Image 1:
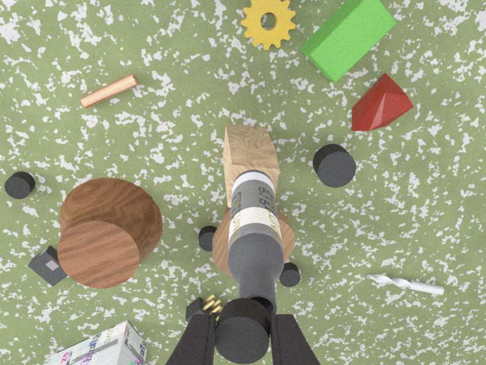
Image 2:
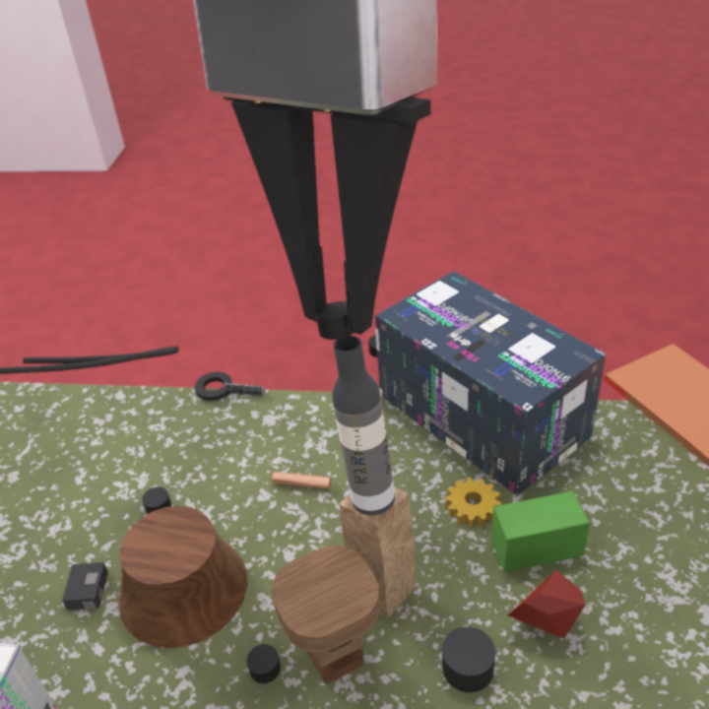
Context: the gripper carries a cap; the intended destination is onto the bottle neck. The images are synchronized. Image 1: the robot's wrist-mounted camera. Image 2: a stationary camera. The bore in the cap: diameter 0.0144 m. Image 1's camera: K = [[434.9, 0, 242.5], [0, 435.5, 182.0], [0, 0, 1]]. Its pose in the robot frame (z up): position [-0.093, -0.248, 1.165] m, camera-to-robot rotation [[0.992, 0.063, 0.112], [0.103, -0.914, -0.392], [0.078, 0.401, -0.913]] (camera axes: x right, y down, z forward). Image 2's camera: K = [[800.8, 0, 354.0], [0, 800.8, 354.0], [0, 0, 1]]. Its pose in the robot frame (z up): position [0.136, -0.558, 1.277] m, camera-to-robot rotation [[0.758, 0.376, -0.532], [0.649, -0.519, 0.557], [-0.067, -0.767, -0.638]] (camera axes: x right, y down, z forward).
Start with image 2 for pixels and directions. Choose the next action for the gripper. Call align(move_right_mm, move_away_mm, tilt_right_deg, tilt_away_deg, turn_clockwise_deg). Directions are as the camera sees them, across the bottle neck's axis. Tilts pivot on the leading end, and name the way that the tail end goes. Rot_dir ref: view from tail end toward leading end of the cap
align(3.3, -3.1, 1, -8, 0)

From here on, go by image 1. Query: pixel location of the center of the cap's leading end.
(244, 320)

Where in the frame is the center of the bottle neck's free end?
(257, 309)

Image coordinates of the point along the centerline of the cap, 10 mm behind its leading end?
(241, 338)

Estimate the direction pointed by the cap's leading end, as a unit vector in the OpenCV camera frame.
[0.11, -0.30, 0.95]

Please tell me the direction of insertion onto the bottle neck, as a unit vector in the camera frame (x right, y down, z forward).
[0.01, -0.39, 0.92]

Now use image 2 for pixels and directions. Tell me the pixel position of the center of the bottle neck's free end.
(347, 343)

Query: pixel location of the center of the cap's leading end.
(338, 331)

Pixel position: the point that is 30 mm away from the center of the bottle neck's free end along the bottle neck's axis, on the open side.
(338, 289)

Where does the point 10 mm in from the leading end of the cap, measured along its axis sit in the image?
(334, 312)

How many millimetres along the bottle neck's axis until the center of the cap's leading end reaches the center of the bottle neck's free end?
6 mm

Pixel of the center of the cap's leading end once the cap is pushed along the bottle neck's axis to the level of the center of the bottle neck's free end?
(339, 341)

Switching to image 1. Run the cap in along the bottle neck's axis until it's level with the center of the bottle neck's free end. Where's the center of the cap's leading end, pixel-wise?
(244, 309)

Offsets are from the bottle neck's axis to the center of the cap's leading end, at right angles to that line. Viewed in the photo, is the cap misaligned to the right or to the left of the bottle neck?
Left
